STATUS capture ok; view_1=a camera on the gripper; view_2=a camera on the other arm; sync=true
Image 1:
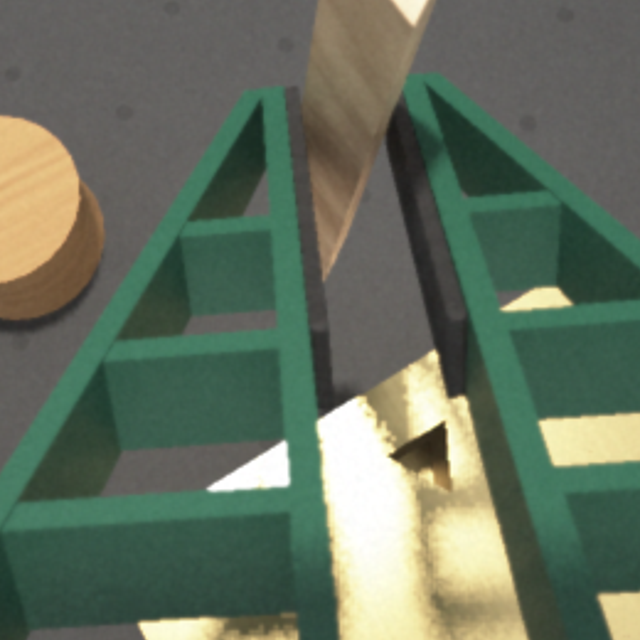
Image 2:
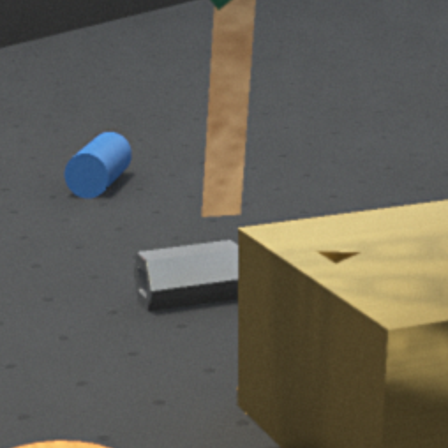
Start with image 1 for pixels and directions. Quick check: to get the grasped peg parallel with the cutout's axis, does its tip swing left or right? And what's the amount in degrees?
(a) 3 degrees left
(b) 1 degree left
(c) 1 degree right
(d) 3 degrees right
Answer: d
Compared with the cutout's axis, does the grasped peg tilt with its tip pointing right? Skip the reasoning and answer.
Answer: no
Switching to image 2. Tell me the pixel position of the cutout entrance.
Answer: (337, 255)
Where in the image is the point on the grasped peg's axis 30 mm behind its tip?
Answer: (227, 34)
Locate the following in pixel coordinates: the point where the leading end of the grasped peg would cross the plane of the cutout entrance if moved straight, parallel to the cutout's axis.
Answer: (216, 273)
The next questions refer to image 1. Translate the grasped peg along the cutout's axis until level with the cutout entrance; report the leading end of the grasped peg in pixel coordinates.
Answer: (313, 283)
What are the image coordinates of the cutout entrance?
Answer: (427, 455)
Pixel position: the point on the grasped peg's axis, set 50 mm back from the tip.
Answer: (361, 97)
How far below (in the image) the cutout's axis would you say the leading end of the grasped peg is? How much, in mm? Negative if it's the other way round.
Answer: -21
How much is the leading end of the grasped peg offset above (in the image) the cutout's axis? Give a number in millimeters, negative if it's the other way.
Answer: 21
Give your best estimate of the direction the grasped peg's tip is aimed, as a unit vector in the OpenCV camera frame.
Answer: [0.03, 0.27, 0.96]
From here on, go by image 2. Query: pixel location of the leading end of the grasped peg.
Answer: (216, 212)
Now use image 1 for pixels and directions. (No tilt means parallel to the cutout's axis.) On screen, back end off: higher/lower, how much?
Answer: Lower, 3°
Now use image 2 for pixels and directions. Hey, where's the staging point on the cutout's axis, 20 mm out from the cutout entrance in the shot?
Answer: (341, 146)
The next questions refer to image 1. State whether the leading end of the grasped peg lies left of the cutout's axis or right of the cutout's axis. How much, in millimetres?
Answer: left, 12 mm
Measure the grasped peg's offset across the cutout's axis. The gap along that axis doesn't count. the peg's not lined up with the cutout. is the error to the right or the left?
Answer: to the left
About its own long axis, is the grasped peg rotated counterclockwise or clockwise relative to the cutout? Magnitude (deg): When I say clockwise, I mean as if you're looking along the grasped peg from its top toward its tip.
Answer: clockwise, 27 degrees
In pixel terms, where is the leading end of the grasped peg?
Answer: (314, 257)
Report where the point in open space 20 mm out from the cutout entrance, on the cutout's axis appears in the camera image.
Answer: (448, 430)
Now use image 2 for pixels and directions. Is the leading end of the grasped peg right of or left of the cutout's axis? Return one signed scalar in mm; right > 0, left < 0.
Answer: -22
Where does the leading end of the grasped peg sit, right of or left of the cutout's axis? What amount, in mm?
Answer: left, 22 mm
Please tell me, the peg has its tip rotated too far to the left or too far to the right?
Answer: Too far to the left.
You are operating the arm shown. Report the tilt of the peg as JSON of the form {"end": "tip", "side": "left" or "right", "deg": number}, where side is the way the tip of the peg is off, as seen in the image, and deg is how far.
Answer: {"end": "tip", "side": "left", "deg": 4}
